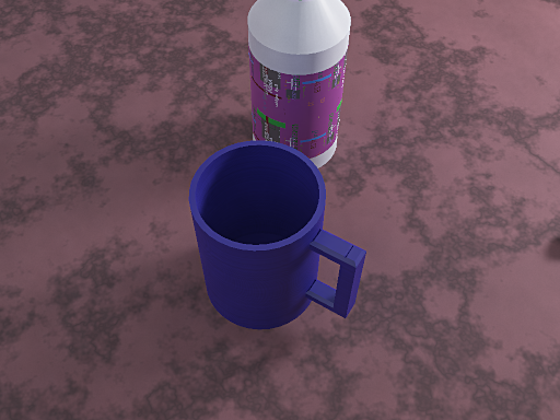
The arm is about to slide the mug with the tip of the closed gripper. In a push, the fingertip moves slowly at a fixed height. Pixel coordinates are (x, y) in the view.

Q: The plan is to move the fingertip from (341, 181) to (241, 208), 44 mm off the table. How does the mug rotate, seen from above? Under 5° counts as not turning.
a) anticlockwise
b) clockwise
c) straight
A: a
